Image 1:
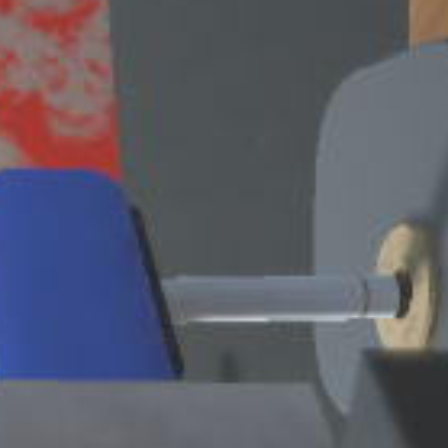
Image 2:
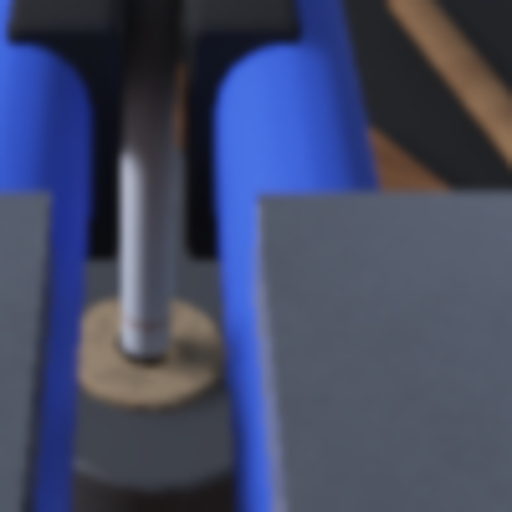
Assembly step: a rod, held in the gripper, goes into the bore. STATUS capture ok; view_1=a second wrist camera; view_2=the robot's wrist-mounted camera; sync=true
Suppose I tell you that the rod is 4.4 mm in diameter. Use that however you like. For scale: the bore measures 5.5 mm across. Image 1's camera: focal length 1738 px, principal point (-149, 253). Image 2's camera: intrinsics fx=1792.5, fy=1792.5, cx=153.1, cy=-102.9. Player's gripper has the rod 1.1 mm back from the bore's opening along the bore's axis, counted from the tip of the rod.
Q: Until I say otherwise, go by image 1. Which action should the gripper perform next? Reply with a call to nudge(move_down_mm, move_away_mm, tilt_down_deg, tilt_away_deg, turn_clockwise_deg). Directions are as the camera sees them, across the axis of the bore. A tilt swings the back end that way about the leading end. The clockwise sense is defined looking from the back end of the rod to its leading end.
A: nudge(-0.5, 0.3, -3, -1, 0)
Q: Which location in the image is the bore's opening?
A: (400, 292)
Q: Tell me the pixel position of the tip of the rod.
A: (390, 296)
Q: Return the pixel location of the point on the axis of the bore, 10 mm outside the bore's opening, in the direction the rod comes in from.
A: (305, 289)
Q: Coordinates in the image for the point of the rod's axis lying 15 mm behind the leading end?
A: (247, 299)
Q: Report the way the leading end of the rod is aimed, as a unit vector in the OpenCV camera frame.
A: [1.00, -0.02, 0.09]
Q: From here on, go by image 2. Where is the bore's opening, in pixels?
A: (148, 345)
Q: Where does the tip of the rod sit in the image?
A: (146, 339)
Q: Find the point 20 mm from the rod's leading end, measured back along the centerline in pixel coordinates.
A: (150, 156)
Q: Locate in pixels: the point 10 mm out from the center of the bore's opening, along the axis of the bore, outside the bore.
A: (156, 257)
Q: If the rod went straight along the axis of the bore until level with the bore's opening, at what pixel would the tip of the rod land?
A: (145, 349)
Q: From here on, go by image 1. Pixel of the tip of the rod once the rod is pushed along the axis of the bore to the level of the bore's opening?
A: (401, 296)
